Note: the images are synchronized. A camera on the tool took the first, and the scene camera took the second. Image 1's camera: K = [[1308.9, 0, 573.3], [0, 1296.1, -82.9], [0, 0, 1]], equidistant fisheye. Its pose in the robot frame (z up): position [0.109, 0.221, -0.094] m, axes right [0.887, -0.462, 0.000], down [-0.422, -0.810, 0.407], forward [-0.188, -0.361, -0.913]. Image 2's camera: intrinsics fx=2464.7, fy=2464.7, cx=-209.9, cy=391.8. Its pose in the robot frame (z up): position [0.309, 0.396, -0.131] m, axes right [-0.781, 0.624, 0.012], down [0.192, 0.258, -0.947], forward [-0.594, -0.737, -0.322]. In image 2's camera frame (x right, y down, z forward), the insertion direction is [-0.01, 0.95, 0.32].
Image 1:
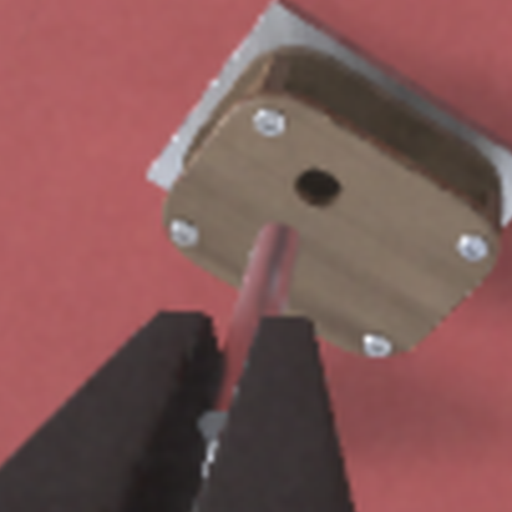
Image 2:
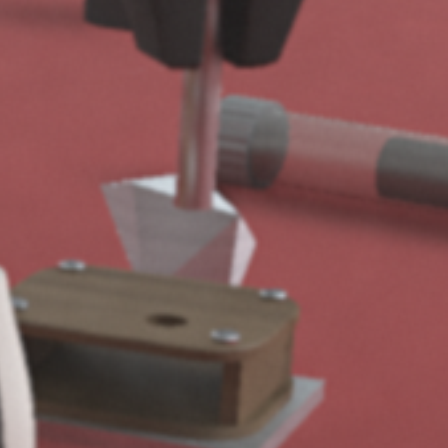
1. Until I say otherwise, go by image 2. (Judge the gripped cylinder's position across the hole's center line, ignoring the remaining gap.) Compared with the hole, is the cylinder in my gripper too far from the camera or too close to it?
It's too close to the camera.

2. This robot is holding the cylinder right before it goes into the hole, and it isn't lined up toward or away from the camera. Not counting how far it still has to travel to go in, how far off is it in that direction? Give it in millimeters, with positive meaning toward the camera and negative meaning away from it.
+5.4 mm
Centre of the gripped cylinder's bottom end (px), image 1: [280, 240]
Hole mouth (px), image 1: [317, 188]
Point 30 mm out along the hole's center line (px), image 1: [280, 324]
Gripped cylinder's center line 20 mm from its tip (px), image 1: [250, 342]
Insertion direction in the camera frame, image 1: [0.00, -0.41, 0.91]
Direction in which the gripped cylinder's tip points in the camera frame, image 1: [0.00, -0.41, 0.91]
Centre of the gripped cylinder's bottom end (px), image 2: [193, 206]
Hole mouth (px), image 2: [166, 320]
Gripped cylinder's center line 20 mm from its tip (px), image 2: [201, 79]
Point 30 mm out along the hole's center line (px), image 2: [177, 136]
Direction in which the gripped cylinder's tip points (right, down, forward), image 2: [-0.01, 0.95, 0.32]
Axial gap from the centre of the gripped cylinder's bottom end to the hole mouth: 20.4 mm
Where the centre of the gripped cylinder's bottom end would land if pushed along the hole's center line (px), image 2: [184, 331]
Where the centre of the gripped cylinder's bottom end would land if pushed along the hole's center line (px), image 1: [307, 153]

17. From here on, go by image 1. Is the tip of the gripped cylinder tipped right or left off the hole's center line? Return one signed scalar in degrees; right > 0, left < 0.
0

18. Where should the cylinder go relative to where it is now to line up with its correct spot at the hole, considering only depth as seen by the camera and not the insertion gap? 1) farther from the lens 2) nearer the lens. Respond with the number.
1

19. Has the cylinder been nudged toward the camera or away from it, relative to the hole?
Toward it
